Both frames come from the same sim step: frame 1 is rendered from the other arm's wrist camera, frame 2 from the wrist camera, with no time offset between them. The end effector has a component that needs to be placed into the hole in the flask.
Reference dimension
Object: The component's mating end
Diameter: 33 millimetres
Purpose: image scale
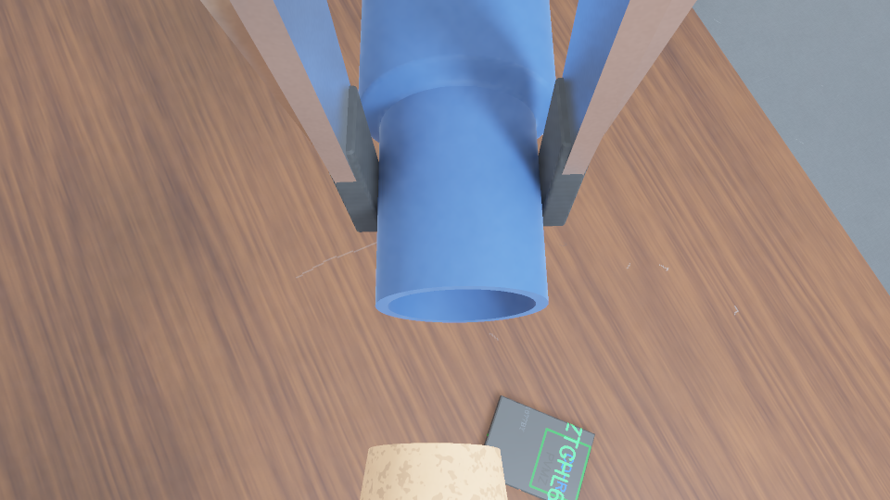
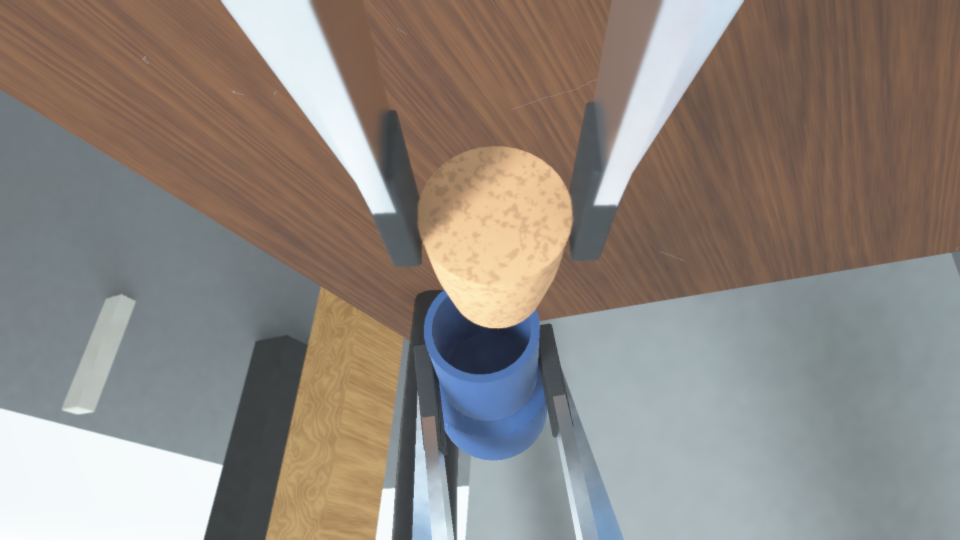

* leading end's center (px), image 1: (434, 449)
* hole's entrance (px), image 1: (461, 306)
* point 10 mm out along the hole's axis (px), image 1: (462, 351)
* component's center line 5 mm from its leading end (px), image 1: (434, 475)
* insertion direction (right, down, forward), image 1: [-0.01, -0.95, 0.31]
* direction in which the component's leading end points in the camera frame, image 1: [0.00, -0.91, 0.42]
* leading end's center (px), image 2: (496, 282)
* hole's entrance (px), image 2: (481, 326)
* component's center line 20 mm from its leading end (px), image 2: (495, 255)
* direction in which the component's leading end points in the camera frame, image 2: [0.04, 0.38, 0.92]
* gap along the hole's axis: 31 mm
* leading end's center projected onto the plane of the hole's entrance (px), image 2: (500, 325)
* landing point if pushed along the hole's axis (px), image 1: (433, 306)

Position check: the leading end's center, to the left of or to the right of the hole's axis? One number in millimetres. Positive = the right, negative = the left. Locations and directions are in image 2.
6

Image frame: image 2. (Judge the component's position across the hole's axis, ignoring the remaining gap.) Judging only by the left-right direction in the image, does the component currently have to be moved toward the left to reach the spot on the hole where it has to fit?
Yes

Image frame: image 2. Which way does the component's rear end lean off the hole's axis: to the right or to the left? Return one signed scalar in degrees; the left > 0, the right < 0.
-1

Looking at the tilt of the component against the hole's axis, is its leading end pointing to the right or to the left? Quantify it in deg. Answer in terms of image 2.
left, 1°

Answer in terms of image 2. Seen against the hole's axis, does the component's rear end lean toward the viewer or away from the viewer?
toward

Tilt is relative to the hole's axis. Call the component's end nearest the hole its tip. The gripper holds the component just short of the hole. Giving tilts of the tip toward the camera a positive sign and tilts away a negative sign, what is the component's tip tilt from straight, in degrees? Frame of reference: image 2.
-7°

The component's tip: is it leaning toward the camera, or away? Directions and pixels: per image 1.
away

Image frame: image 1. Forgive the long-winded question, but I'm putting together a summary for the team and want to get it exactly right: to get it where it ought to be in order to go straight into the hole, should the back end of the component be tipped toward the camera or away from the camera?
Away

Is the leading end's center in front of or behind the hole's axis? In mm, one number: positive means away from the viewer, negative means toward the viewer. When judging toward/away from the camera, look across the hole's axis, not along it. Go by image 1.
0

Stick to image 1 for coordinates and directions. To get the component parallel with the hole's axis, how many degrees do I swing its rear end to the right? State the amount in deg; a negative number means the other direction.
1

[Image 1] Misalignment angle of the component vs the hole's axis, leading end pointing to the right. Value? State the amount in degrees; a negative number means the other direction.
1
